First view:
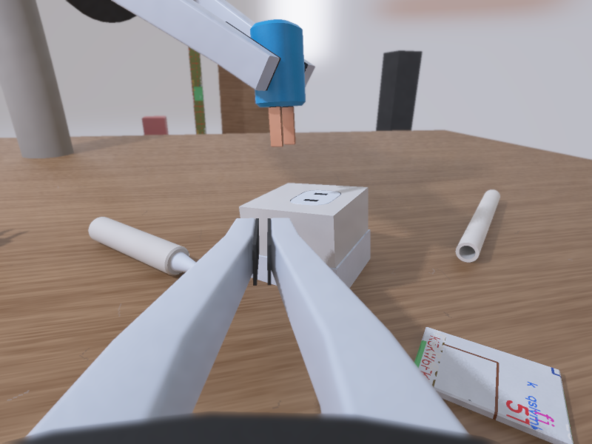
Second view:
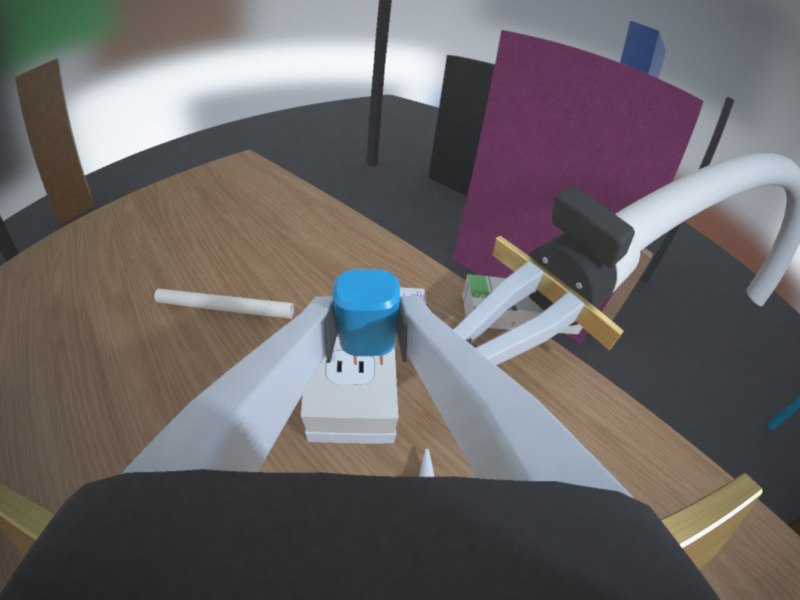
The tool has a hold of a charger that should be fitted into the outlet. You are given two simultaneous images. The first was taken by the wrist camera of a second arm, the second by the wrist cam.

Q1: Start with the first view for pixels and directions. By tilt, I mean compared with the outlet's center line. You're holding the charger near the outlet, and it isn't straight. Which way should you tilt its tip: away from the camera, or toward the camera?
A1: away
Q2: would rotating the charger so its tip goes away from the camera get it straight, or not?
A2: yes
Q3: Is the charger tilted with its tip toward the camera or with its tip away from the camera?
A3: It's tilted 2° with its tip toward the camera.
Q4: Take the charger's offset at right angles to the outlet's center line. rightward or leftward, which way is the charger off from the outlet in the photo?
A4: leftward
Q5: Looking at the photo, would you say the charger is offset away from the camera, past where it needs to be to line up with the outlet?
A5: No
